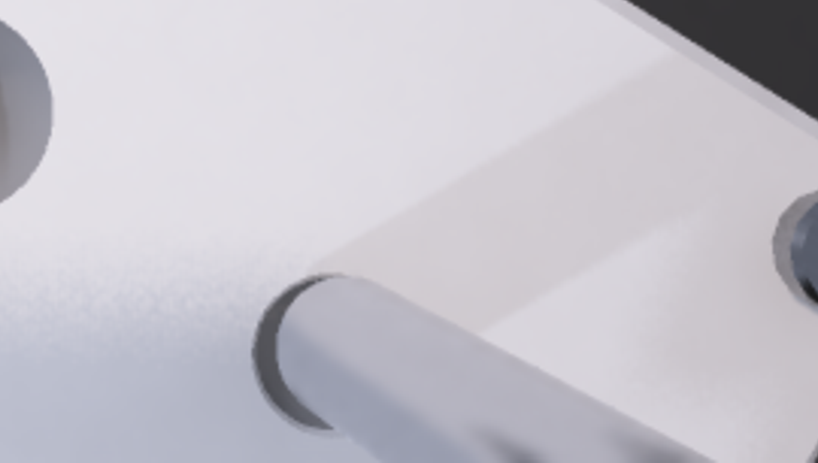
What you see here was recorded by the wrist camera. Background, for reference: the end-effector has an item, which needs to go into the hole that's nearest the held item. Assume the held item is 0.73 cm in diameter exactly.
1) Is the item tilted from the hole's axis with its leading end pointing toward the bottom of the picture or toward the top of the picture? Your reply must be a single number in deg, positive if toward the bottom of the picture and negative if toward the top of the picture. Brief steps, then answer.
Leading end at [342, 345]
10 mm back along its center line: [432, 401]
If it were straight, that would be at [431, 400]
The difference has a component of 1.9 px toward the bottom of the picture
At about 22.27 px/mm, that's 1.9 / 22.27 = 0.1 mm
Its tail end leans asin(0.1 / 10) = 1° that way, so its leading end points toward the top of the picture
Answer: -1
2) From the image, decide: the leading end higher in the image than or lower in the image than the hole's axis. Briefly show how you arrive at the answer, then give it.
Leading end at [342, 345], hole at [332, 355]
Gap along the axis ≈ 1.7 mm
Pushed straight in, it lands at [329, 337]
Its miss has a component of 18.1 px toward the top of the picture
Scale that way ≈ 19.72 px/mm
Offset = 18.1 / 19.72 = 0.9 mm
Answer: Higher
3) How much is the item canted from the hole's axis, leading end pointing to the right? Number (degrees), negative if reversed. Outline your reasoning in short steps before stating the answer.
Leading end at [342, 345]
10 mm back along its center line: [432, 401]
If it were straight, that would be at [431, 400]
The difference has a component of 0.8 px to the right
At about 21.82 px/mm, that's 0.8 / 21.82 = 0.0 mm
Its tail end leans asin(0.0 / 10) = 0° that way
Answer: 0
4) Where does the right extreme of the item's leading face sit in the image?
[399, 345]
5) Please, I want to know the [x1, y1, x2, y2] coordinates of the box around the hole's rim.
[258, 279, 406, 431]
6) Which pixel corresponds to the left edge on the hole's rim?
[258, 355]
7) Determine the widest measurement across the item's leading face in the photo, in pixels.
117 px
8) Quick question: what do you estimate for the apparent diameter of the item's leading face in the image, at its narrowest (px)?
113 px
